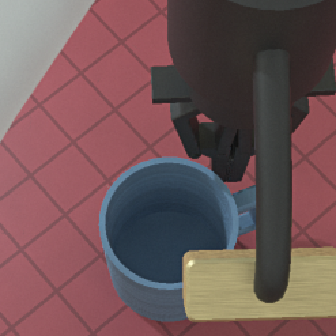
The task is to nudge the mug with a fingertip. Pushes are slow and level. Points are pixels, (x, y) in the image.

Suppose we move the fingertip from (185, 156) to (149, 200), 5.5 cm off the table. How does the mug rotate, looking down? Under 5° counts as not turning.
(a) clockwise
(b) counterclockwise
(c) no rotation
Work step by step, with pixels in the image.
In the image, it goes mostly down.
The center of mass is at (177, 244). Projected to the push's height, it's at (177, 235).
The push's line passes left of the center of mass.
Pushing down, left of the center of mass, turns it counterclockwise.
Answer: b
